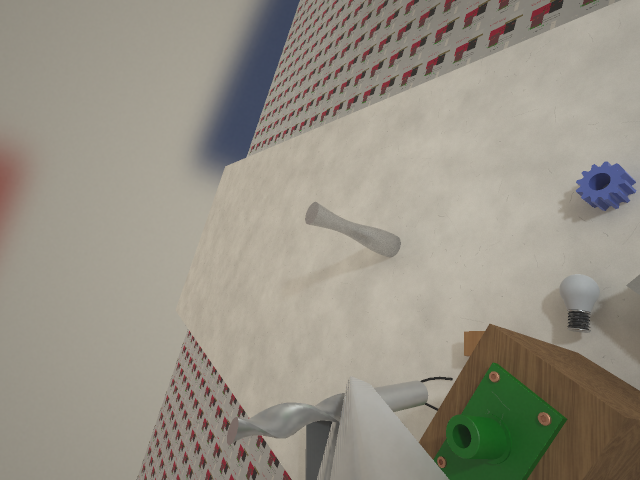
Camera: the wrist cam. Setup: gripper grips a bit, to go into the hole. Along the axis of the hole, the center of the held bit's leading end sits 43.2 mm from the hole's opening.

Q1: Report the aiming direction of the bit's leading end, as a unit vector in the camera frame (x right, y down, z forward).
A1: [0.78, 0.13, 0.61]
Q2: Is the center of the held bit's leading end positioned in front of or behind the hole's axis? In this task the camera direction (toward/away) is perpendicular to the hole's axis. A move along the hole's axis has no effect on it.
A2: in front
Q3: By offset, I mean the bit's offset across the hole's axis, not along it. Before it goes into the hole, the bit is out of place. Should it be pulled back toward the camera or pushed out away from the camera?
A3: Pushed out
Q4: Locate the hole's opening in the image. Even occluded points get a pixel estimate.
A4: (461, 436)
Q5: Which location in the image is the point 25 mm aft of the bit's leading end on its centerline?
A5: (379, 400)
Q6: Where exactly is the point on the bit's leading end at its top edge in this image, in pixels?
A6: (418, 382)
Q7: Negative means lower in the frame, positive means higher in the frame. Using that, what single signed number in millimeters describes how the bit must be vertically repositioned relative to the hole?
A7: -16.0 mm
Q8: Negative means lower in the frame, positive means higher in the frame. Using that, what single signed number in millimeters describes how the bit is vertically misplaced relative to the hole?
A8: +16.0 mm
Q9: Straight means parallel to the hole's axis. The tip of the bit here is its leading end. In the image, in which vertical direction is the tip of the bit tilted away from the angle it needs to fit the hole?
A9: Up
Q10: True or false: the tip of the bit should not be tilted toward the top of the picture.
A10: True
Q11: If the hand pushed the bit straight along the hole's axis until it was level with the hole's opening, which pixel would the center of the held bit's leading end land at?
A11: (481, 401)
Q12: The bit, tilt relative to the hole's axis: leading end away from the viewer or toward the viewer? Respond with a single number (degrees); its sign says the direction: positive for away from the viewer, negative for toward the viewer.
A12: 4
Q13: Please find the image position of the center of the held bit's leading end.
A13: (419, 392)
